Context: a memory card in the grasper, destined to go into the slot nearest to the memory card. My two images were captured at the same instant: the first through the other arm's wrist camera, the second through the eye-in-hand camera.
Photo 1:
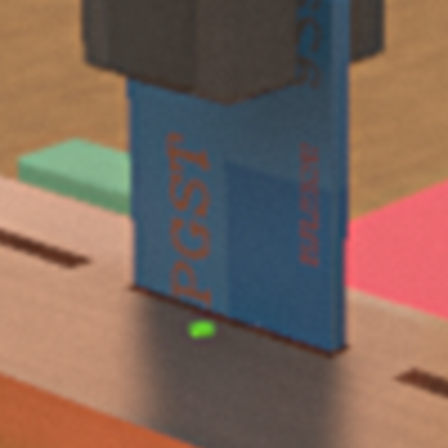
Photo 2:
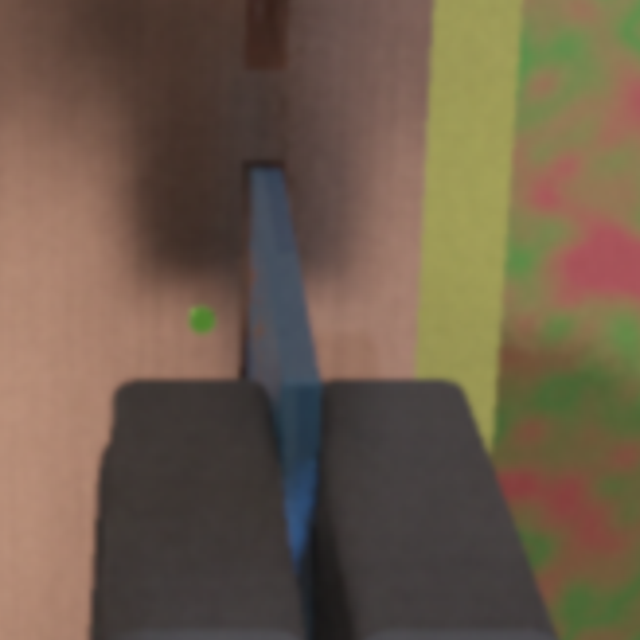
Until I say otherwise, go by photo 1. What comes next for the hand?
It's lined up and straight, so guide it straight in.
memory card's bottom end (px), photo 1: (237, 314)
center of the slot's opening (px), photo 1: (235, 316)
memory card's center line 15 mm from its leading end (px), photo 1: (235, 158)
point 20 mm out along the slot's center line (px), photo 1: (232, 105)
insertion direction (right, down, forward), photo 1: [-0.05, 0.94, 0.34]
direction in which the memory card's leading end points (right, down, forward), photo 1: [-0.05, 0.94, 0.34]
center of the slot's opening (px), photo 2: (260, 319)
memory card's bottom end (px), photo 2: (263, 322)
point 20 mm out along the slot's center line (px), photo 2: (280, 459)
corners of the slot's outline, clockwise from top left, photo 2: (242, 160), (285, 160), (277, 469), (237, 469)
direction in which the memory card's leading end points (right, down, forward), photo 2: [0.01, -0.29, 0.96]
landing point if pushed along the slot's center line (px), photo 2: (263, 321)
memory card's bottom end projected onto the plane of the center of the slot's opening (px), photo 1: (237, 316)
